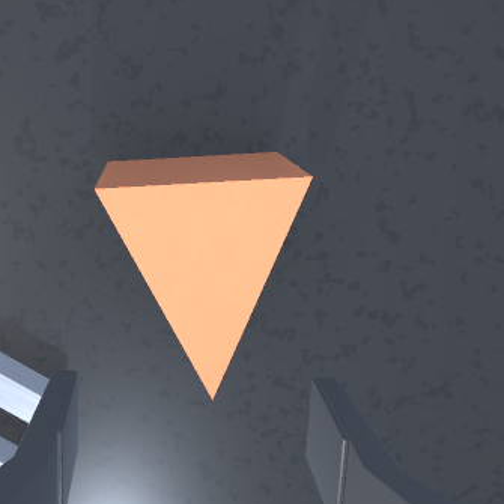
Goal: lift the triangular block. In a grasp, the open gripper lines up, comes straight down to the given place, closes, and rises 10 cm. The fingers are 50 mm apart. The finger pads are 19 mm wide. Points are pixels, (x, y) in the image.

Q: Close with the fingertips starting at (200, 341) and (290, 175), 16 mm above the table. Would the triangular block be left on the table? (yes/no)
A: yes
